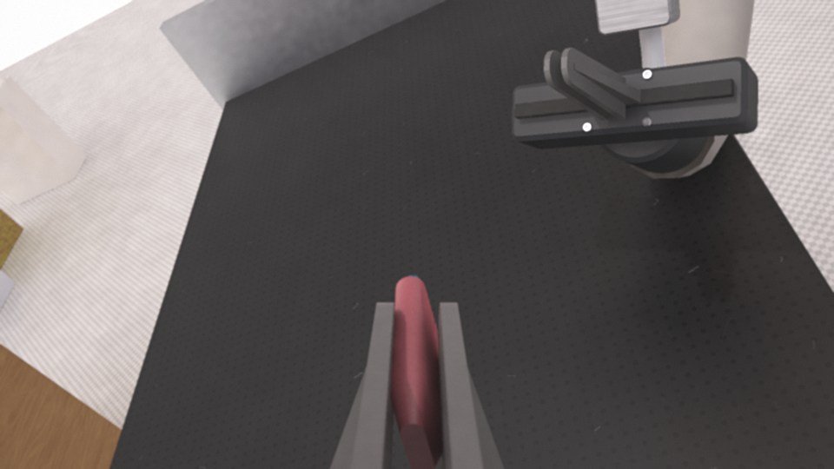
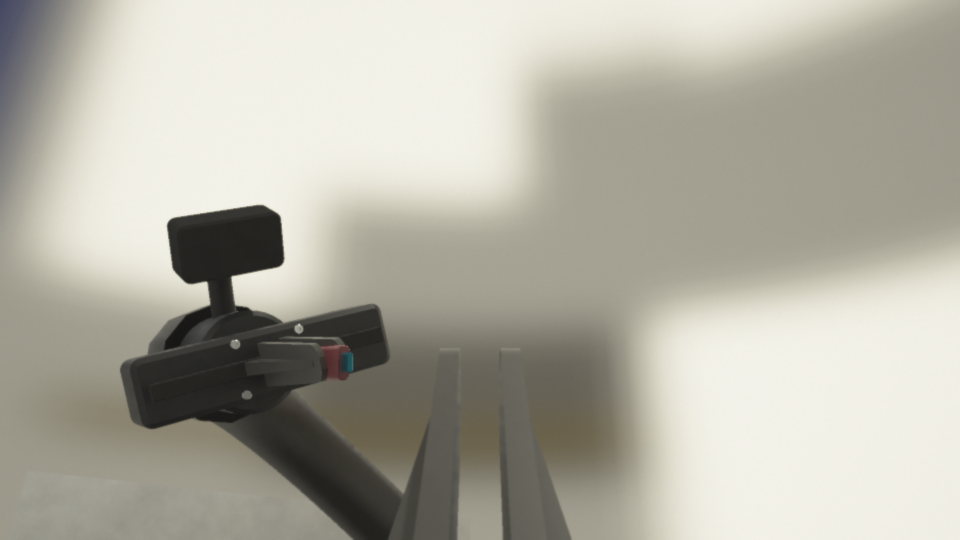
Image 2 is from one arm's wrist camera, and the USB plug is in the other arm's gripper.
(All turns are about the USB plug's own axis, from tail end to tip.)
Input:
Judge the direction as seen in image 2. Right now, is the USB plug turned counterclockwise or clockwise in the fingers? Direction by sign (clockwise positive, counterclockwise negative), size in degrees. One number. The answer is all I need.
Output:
15
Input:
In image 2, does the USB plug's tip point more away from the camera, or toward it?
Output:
Toward
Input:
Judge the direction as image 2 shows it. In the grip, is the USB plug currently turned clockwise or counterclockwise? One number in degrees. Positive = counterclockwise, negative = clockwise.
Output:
-15
